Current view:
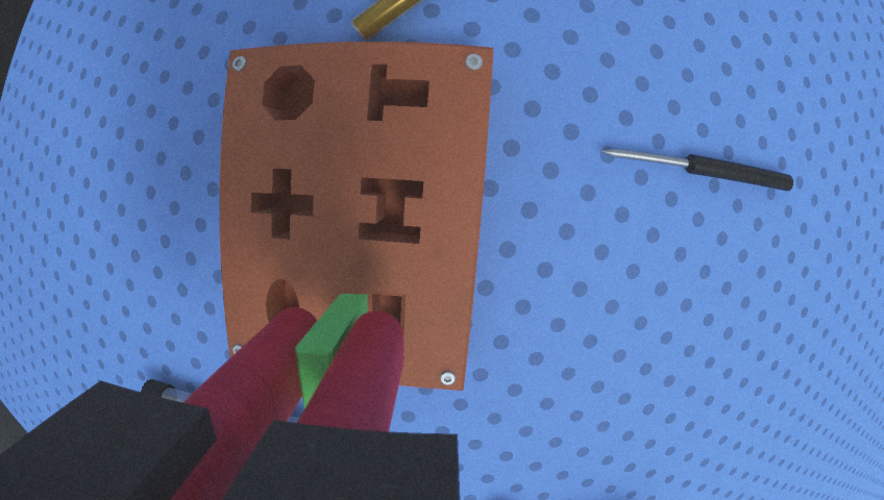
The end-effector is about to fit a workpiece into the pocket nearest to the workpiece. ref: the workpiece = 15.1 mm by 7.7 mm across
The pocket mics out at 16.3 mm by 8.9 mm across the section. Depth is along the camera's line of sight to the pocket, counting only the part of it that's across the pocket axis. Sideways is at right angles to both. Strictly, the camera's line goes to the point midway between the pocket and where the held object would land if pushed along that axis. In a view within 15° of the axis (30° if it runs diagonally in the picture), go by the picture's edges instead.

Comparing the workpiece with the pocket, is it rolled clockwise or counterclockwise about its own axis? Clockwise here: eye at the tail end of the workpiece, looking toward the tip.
Counterclockwise
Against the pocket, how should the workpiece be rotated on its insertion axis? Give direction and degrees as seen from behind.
Clockwise 3°
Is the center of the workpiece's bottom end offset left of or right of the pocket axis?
Left
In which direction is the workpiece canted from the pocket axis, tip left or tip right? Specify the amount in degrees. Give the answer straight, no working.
Left, 1°
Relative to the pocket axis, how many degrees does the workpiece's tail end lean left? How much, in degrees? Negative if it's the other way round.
-1
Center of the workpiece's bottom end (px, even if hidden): x=355, y=318
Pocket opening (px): x=385, y=321
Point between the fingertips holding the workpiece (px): x=339, y=341
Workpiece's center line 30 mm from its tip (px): x=326, y=367
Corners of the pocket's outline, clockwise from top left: x=371, y=295, x=401, y=297, x=399, y=347, x=370, y=344
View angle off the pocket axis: 24°
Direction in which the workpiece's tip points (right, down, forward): [0.01, -0.19, 0.98]
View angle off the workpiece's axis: 25°
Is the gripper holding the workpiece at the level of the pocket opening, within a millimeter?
No
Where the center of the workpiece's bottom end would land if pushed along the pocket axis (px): x=360, y=310
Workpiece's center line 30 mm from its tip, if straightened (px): x=324, y=367
